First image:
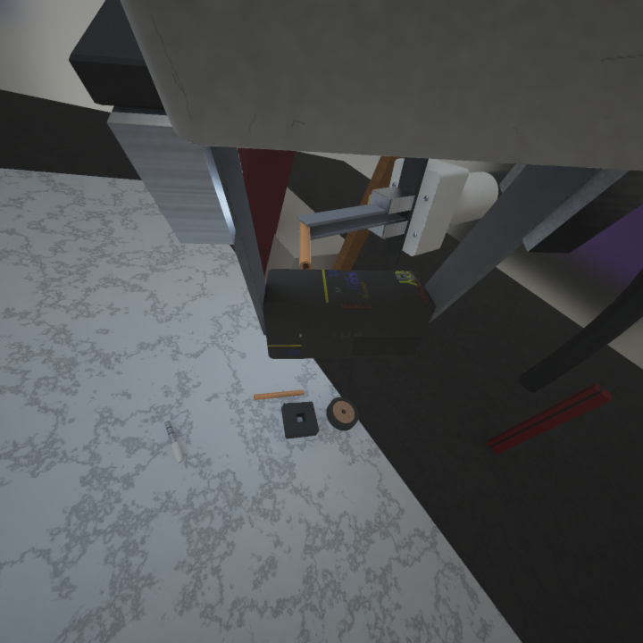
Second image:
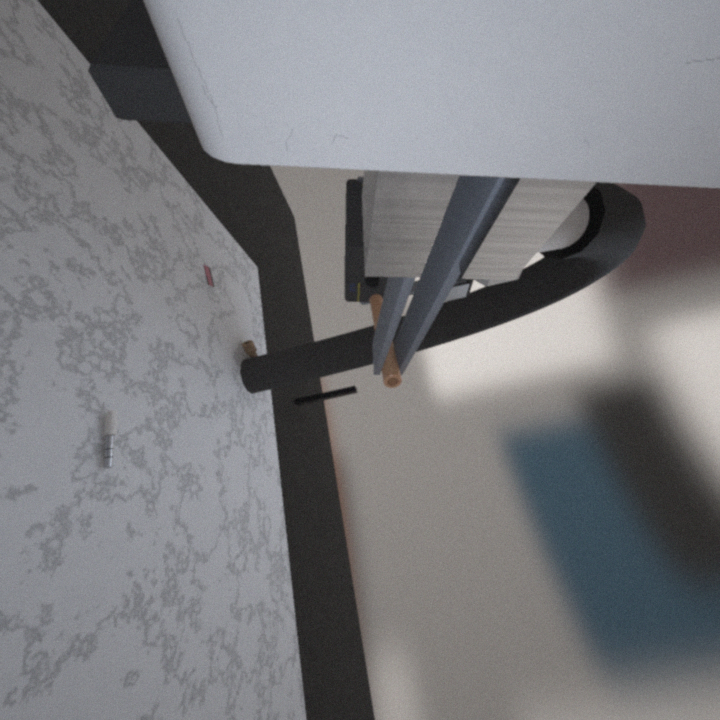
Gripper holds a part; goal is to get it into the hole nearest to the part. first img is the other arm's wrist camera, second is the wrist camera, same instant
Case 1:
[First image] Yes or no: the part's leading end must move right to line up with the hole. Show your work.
Tip at (305, 266), hole at (303, 295)
Gap along the axis ≈ 31.7 mm
Pushed straight in, it lands at (306, 296)
Its miss has a component of 3.4 px right
Scale that way ≈ 1.78 px/mm
Offset = 3.4 / 1.78 = 1.9 mm
=> no
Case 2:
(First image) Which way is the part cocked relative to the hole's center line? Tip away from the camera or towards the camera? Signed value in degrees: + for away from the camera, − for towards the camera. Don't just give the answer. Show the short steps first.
Tip at (305, 266)
50 mm back along its center line: (304, 233)
If it were straight, that would be at (304, 233)
The difference has a component of 0.2 px towards the camera
At about 1.22 px/mm, that's 0.2 / 1.22 = 0.2 mm
Its rear end leans asin(0.2 / 50) = 0° that way
=> 0
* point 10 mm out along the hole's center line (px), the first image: (303, 285)
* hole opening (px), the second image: (372, 281)
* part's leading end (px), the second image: (376, 300)
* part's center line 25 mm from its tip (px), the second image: (380, 320)
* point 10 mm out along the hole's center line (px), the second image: (373, 287)
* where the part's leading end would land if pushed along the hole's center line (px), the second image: (371, 279)
